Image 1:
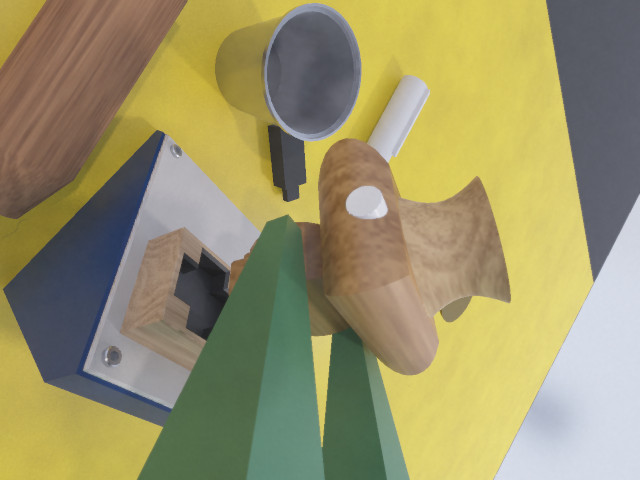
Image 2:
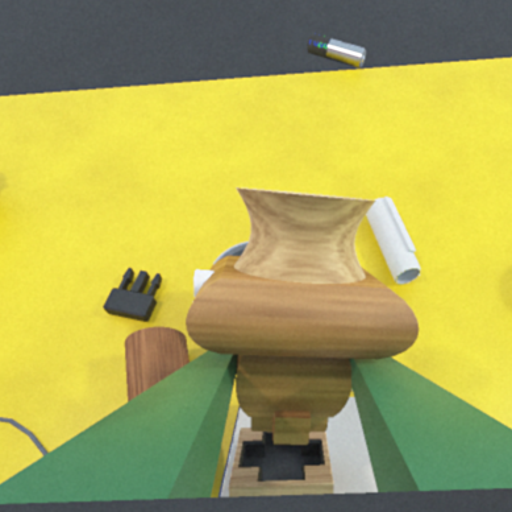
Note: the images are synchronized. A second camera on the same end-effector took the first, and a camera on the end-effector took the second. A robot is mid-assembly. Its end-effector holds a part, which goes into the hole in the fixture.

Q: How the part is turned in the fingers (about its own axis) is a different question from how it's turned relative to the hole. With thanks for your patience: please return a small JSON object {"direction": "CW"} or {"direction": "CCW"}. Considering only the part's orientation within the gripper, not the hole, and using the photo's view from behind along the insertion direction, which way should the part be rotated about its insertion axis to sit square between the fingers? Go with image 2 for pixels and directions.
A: {"direction": "CW"}
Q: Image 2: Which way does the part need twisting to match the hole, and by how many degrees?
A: Clockwise, 5°
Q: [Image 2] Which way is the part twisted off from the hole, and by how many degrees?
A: Counterclockwise, 5°
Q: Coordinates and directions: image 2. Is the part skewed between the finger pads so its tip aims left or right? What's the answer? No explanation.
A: Left
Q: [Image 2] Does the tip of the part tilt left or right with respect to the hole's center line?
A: Left
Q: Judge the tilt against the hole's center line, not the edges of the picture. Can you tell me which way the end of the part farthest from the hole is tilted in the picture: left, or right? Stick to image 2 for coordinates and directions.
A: Right
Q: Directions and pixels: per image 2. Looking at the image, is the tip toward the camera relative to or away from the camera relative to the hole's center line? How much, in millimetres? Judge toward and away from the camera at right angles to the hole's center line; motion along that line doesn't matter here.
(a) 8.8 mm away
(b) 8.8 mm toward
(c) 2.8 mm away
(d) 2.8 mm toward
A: d
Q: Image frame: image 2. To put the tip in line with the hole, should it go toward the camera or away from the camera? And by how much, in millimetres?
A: 2.8 mm away
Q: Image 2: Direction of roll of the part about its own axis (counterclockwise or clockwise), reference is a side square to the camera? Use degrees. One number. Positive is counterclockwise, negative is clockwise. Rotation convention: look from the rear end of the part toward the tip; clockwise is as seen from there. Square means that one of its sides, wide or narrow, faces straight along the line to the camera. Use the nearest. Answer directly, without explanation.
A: 7
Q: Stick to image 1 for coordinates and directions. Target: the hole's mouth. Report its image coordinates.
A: [210, 296]
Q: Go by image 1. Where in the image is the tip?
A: [249, 296]
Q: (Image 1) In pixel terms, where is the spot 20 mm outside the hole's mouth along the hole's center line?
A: [263, 280]
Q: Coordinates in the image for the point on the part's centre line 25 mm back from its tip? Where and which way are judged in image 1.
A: [325, 278]
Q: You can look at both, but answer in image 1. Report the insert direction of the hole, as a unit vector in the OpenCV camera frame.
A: [-0.89, 0.29, 0.34]
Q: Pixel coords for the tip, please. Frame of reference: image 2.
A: [287, 423]
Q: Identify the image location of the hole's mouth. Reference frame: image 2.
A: [282, 452]
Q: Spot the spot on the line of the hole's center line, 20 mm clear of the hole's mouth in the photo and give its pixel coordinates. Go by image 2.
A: [280, 403]
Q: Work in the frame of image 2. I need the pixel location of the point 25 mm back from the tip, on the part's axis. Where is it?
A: [293, 355]
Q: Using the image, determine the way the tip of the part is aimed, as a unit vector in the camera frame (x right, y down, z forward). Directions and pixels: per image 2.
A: [-0.09, 0.92, 0.38]
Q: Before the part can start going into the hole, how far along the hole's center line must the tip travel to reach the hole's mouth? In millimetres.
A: 13.9 mm
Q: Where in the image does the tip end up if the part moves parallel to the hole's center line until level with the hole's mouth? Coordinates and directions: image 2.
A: [288, 457]
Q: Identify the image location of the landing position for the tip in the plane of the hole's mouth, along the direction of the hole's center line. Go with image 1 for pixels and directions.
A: [213, 307]
